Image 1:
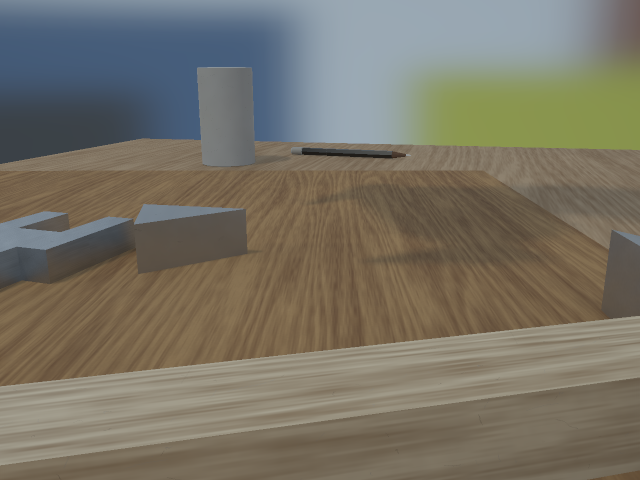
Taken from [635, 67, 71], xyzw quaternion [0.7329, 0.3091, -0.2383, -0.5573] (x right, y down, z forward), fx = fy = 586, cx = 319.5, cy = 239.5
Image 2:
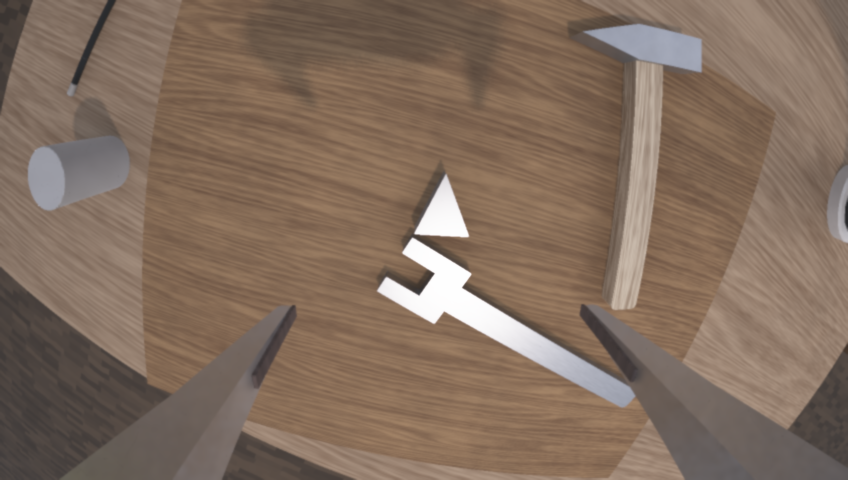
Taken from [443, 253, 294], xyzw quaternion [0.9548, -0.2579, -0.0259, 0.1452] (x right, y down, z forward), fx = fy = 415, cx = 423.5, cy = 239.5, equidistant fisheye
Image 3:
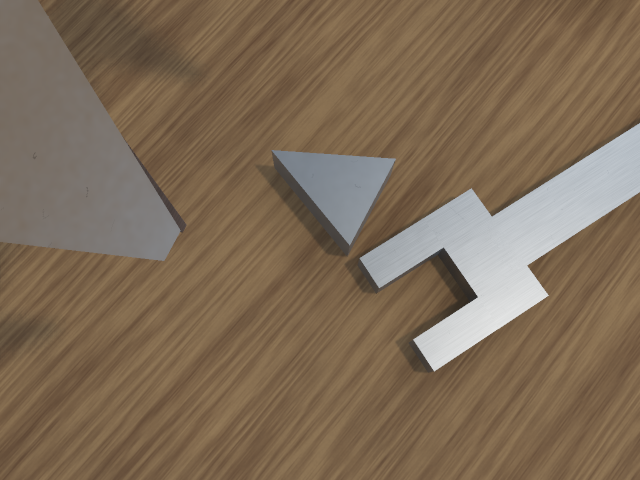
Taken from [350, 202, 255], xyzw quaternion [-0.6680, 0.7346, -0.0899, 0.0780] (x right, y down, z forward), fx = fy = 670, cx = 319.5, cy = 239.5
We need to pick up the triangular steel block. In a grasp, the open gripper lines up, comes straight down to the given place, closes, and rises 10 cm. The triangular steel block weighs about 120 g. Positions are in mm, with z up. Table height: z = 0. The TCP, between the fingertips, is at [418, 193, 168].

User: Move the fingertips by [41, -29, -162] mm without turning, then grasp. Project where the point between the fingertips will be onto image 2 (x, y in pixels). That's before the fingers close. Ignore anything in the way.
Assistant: [495, 213]

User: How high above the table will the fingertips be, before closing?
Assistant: 6 mm

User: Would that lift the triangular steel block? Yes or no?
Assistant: No
